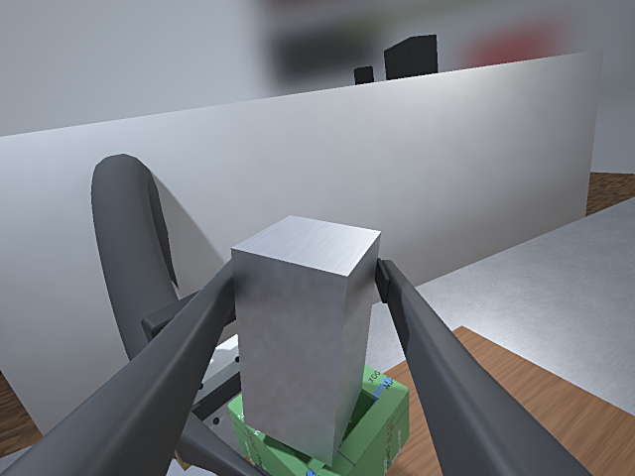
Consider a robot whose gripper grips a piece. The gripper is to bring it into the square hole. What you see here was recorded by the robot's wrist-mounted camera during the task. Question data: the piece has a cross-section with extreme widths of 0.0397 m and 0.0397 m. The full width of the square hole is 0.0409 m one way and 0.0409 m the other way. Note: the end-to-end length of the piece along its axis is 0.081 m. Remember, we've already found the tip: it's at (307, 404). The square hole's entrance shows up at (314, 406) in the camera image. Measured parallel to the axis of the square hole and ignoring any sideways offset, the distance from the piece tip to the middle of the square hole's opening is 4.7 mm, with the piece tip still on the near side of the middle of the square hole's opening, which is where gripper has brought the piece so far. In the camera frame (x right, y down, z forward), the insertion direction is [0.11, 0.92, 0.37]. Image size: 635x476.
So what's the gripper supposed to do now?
Tilt the piece's tail end 8° left, pivoting on its tip. Roll it 19° clockwise, as seen from its tail end. Shift the piece 3.2 mm right and 2.4 mm away from the camera. Then push it straight in.
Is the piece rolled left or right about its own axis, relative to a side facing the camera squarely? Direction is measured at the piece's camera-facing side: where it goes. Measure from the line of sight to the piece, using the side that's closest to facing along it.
Left
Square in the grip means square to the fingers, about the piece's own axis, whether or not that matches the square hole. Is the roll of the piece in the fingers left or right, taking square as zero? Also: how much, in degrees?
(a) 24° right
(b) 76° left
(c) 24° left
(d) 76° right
c
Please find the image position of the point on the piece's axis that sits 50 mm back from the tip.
(310, 312)
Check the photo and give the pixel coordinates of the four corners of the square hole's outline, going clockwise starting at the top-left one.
(253, 413), (313, 360), (376, 399), (316, 472)
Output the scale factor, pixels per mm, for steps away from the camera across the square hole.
1.9
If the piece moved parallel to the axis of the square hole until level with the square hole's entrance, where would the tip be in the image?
(308, 412)
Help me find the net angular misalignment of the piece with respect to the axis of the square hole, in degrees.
9°
